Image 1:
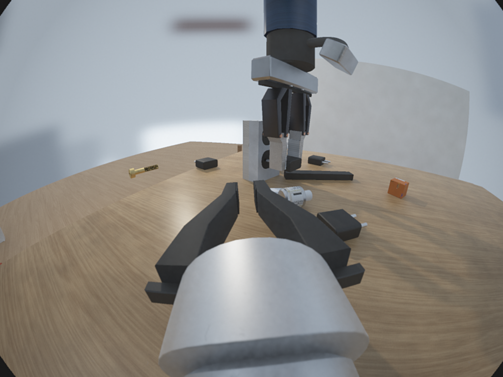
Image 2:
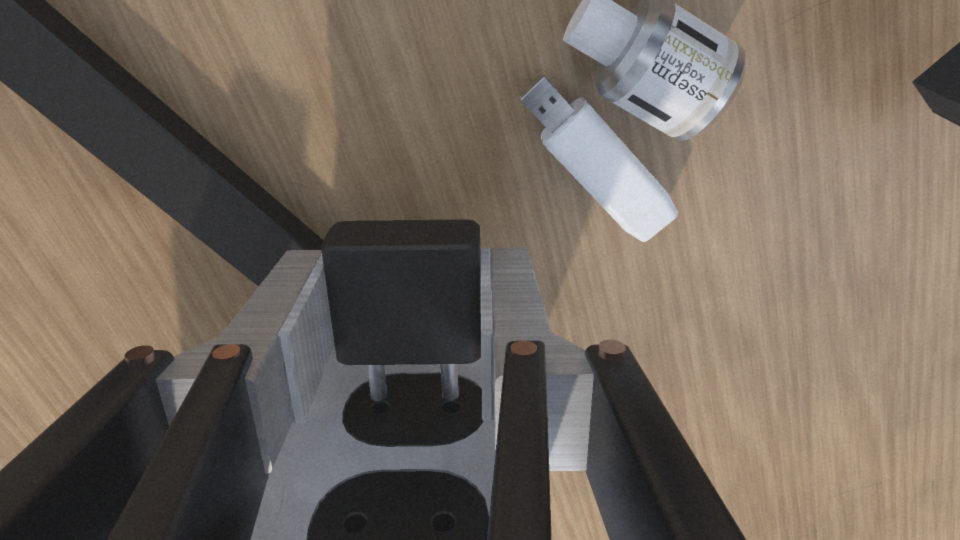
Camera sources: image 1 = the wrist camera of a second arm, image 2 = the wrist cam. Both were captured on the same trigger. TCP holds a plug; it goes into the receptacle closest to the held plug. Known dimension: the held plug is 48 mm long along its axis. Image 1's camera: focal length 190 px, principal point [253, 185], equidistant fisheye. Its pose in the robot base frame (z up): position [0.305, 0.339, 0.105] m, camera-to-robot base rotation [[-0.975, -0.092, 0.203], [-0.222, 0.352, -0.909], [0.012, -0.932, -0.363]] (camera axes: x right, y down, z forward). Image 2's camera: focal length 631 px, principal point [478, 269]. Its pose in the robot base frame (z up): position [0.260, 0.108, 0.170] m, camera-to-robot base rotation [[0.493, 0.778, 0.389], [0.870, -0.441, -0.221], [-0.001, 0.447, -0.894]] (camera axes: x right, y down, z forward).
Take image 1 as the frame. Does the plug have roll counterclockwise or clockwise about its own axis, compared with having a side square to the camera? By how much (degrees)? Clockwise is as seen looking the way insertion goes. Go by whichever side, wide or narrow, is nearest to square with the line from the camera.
Hard to tell from this view: somewhere between 10 degrees counterclockwise and 39 degrees counterclockwise. I'd look again from closer, or from another side.
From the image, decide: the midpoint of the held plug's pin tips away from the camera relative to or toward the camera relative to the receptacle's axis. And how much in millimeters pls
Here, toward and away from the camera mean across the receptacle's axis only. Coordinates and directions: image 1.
0.1 mm toward
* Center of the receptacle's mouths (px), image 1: [268, 159]
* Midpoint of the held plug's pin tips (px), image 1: [270, 159]
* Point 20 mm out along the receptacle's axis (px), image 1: [279, 161]
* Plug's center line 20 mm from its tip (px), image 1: [280, 161]
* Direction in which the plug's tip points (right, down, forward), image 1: [-0.75, -0.25, 0.61]
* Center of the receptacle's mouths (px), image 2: [415, 406]
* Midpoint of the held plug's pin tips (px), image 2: [414, 397]
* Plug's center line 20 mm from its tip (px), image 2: [410, 333]
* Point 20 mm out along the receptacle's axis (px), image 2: [410, 343]
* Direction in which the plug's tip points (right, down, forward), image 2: [0.01, 0.89, 0.45]
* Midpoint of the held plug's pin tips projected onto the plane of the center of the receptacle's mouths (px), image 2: [415, 406]
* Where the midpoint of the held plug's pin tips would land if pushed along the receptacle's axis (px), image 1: [268, 159]
